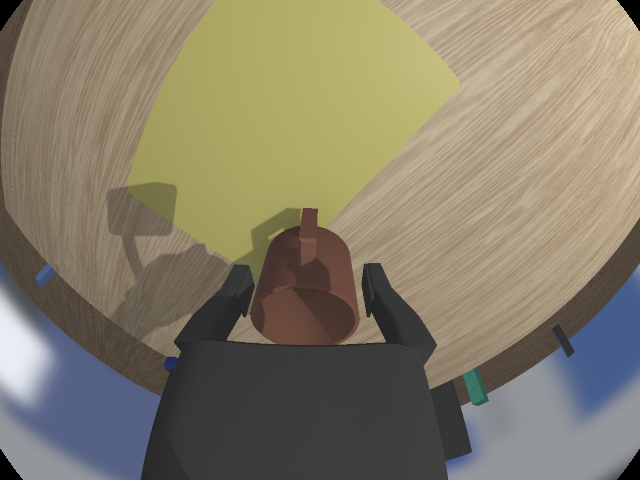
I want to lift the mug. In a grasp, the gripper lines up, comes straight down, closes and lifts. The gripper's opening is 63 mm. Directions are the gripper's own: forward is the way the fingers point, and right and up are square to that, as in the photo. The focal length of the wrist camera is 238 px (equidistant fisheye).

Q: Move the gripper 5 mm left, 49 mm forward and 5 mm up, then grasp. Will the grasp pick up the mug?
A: Yes

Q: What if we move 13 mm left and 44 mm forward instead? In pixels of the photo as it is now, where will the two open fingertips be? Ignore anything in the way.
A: (248, 235) and (335, 233)

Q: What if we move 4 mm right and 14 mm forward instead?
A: (262, 260) and (365, 258)
